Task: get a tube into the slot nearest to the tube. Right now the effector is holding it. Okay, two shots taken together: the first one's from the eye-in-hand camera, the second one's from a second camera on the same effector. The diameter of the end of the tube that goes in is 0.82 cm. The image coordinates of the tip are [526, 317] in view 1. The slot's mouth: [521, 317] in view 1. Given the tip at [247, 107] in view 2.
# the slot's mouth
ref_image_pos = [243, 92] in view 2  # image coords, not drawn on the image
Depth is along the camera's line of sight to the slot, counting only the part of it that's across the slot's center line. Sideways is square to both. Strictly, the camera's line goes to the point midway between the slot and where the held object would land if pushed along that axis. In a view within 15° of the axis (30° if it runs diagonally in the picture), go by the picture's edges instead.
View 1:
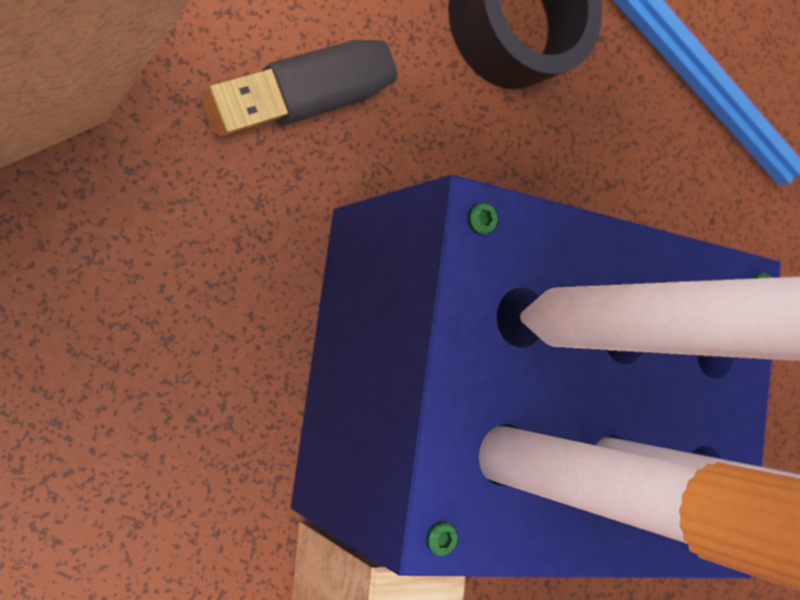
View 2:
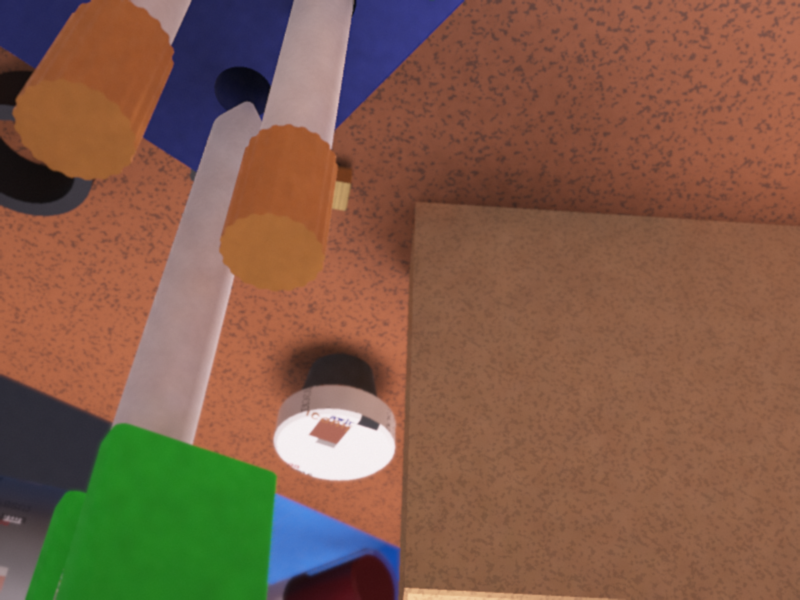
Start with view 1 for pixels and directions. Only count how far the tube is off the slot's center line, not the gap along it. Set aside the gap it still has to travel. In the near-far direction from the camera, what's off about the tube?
It's too near the camera.
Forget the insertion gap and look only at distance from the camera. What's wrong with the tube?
Too close to the camera.
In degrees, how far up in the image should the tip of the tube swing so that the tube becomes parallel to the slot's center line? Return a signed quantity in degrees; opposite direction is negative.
0
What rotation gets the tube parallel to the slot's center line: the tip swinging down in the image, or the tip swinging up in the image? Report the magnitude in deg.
0°
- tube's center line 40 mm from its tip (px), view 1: [754, 318]
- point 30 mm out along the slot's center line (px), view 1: [670, 318]
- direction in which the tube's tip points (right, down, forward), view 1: [-0.46, 0.02, 0.89]
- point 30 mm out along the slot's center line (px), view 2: [205, 216]
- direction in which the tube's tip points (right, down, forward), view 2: [0.03, -0.71, 0.70]
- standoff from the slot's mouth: 3 mm
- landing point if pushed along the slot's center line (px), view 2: [250, 97]
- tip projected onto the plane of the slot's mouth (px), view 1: [514, 316]
